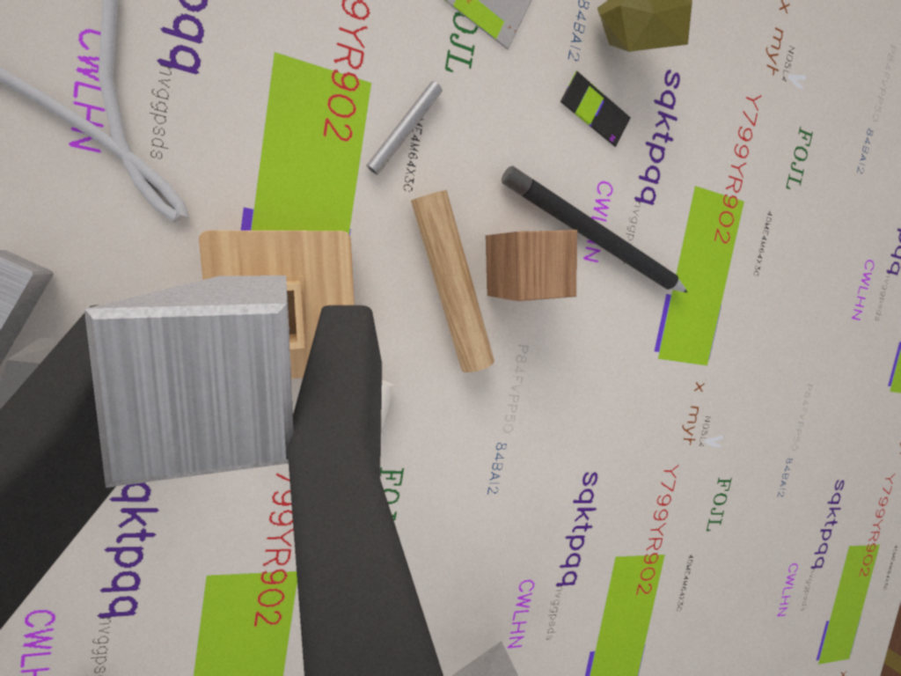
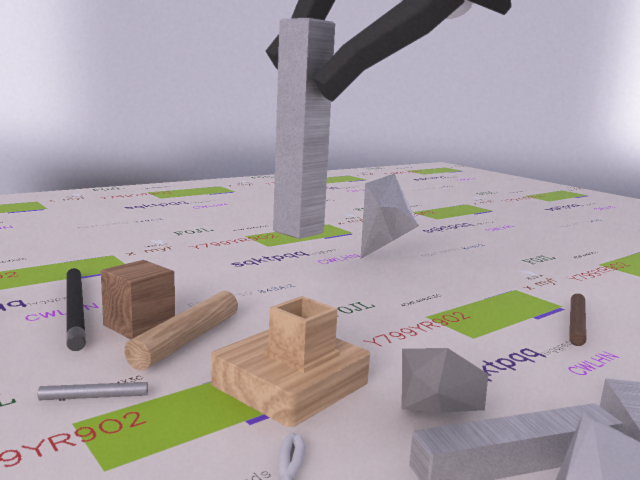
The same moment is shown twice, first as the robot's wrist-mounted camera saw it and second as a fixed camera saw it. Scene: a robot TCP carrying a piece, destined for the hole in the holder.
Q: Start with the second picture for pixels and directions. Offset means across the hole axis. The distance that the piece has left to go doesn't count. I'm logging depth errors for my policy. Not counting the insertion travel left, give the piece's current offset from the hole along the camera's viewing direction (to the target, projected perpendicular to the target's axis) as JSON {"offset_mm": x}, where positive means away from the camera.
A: {"offset_mm": -7}
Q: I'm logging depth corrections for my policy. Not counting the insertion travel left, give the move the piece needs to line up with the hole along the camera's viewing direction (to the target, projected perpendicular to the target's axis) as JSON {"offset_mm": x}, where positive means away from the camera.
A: {"offset_mm": 7}
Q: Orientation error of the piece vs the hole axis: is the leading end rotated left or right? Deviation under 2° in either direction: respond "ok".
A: ok
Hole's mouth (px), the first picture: (267, 317)
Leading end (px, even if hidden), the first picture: (255, 306)
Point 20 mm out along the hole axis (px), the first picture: (265, 324)
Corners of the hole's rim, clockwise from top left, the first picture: (236, 292), (294, 290), (297, 342), (240, 346)
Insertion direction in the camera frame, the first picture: [-0.34, -0.15, 0.93]
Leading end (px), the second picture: (298, 232)
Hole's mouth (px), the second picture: (303, 308)
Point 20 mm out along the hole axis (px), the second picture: (305, 272)
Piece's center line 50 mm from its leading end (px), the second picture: (302, 133)
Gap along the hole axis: 43 mm
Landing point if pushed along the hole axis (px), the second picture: (294, 312)
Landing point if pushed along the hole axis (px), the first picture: (262, 296)
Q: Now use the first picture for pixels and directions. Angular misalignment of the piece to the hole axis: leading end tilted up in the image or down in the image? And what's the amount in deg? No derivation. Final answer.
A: 0°
